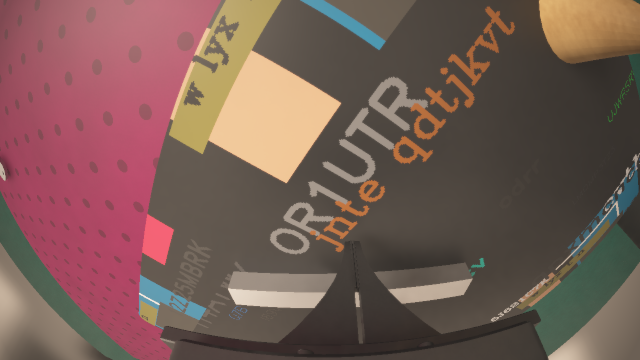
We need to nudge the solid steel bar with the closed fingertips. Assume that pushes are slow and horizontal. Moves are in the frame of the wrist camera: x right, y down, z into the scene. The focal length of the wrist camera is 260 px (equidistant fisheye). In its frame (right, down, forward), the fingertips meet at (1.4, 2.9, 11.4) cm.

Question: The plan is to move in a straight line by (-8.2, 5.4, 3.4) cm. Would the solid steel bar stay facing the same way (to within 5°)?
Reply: No.
